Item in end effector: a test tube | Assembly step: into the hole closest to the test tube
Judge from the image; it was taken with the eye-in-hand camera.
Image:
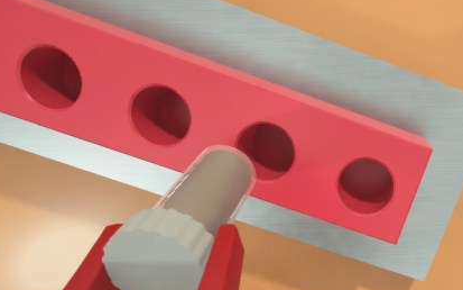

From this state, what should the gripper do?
Tilt the test tube's back end 3° right and 16° up in the image, pivoting on its tip. Shift the test tube 1.1 cm right and 0.4 cm up in the image. Then slide it straight in.
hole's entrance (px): (264, 152)
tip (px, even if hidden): (227, 171)
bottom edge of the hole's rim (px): (266, 181)
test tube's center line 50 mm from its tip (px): (166, 256)
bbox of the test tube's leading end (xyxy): [200, 146, 254, 194]
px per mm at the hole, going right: 2.6
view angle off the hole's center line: 16°
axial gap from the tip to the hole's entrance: 1.3 cm
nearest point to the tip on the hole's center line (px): (256, 158)
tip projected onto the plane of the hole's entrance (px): (238, 164)
